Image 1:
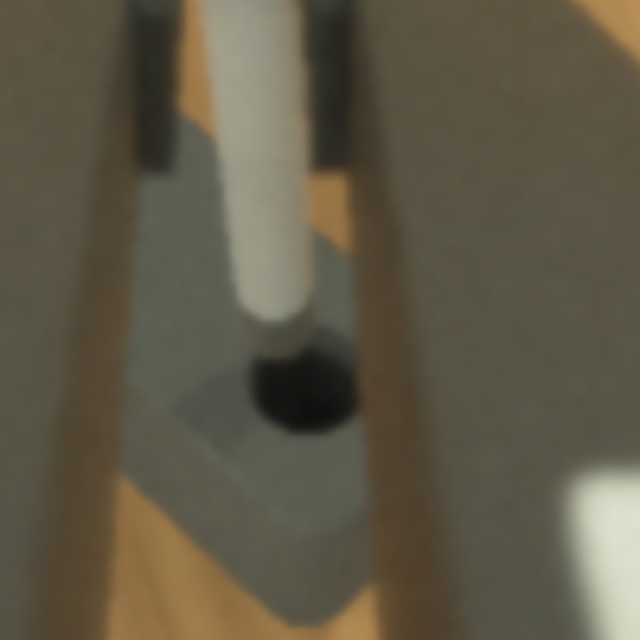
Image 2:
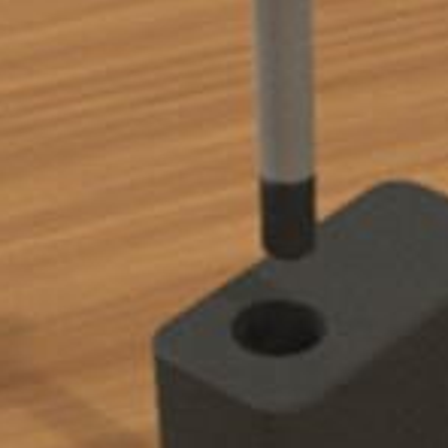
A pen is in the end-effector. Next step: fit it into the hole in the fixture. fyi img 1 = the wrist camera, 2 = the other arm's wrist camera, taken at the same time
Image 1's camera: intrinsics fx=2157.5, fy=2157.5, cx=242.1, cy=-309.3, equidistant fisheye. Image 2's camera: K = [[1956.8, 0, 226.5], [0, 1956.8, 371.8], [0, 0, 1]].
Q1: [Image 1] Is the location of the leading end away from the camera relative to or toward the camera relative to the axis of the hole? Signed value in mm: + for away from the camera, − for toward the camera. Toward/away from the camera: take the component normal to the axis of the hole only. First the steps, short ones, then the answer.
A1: Image 1: leading end at (277, 328), hole at (308, 379)
Image 2: leading end at (289, 250), hole at (278, 327)
Let g be the gap along the axis, d the offset away from image 1's camera, and s the offset to the right in image 1
s ≈ -3.5 mm
In image 1 it looks 5.0 mm out along the axis: 0.34 g + 0.94 d + 0.02 s = 5.0
In image 2 it looks 10.3 mm out along the axis: 0.81 g - 0.01 d - 0.59 s = 10.3
Solving: g = 10.2 mm, d = 1.7 mm
So: 1.7

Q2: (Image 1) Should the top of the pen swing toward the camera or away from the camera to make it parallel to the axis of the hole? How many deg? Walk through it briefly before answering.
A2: If it were straight, the pen would be seen about 21° from end-on
It's seen about 21° from end-on
Its top leans 21 - 21 = 0°
So: 0 deg

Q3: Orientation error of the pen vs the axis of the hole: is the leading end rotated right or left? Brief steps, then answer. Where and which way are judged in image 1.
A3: Leading end at (277, 328)
50 mm back along its center line: (259, 112)
If it were straight, that would be at (286, 110)
The difference has a component of 26.6 px left
At about 12.07 px/mm, that's 26.6 / 12.07 = 2.2 mm
Its top leans asin(2.2 / 50) = 3° that way, so its leading end points right
So: right

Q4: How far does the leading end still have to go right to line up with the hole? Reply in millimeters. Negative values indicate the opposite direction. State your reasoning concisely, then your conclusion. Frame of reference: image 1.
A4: Leading end at (277, 328), hole at (308, 379)
Gap along the axis ≈ 10.2 mm
Pushed straight in, it lands at (276, 362)
Its miss has a component of 32.8 px left
Scale that way ≈ 9.34 px/mm
Offset = 32.8 / 9.34 = 3.5 mm
So: 3.5
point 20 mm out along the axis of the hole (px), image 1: (313, 311)
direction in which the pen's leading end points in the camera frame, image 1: [0.04, 0.62, 0.79]
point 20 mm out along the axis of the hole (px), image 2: (275, 202)
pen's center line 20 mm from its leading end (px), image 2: (285, 116)
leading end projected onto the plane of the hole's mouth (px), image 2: (290, 312)

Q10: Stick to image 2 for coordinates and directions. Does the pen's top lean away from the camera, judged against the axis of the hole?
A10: yes

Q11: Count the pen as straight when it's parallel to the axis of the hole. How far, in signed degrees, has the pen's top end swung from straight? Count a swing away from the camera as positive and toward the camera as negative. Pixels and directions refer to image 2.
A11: +3°
